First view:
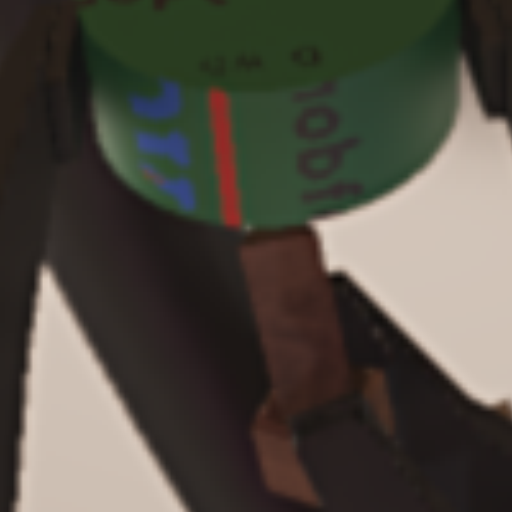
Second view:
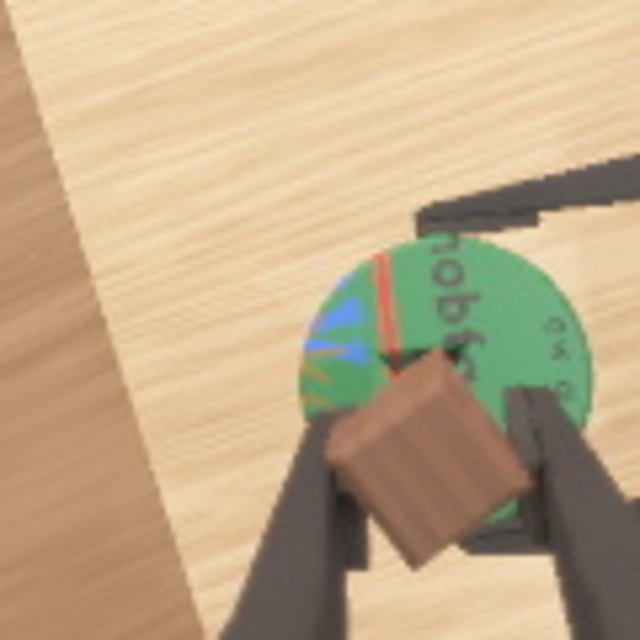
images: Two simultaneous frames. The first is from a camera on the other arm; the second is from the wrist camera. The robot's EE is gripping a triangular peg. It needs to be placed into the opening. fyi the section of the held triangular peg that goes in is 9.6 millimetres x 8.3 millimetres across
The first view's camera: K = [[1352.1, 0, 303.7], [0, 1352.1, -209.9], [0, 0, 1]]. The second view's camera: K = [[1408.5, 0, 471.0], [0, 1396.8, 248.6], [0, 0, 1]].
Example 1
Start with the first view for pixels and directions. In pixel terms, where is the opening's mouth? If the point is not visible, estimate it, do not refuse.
[265, 84]

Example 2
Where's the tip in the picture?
[277, 222]

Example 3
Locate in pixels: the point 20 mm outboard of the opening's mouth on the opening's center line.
[278, 220]

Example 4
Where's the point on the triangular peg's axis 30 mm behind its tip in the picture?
[317, 393]

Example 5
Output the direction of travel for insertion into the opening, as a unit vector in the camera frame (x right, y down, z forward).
[-0.06, -0.89, -0.46]

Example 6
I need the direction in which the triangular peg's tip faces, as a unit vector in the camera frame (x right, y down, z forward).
[-0.16, -0.87, -0.46]

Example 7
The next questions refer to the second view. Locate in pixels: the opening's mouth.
[425, 374]

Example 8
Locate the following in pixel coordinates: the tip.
[421, 386]

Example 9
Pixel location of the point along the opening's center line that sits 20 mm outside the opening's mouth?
[426, 386]

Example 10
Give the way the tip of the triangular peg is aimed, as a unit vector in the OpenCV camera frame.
[-0.05, -0.07, 1.00]

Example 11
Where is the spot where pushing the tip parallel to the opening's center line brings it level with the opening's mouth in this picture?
[421, 374]

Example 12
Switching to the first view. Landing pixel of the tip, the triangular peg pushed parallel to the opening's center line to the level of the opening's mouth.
[264, 81]

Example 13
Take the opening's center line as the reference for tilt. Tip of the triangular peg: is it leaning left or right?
Left.

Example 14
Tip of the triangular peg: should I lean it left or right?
Right.

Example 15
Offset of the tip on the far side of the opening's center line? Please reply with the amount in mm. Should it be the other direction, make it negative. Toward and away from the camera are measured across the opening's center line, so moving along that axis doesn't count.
0.5

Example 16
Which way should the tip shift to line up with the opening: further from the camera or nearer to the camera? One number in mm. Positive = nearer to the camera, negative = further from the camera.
0.5

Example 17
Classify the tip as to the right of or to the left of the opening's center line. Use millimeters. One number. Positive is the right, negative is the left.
-0.1

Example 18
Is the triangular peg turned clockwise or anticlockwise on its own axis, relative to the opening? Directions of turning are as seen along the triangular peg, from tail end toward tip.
anticlockwise

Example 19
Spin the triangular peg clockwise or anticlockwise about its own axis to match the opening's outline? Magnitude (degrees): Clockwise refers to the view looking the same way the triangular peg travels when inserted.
clockwise, 30°

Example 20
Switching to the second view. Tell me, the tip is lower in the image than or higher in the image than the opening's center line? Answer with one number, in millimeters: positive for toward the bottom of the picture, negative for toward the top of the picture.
-0.1

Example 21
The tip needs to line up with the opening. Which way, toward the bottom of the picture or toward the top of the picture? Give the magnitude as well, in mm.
down, 0.1 mm
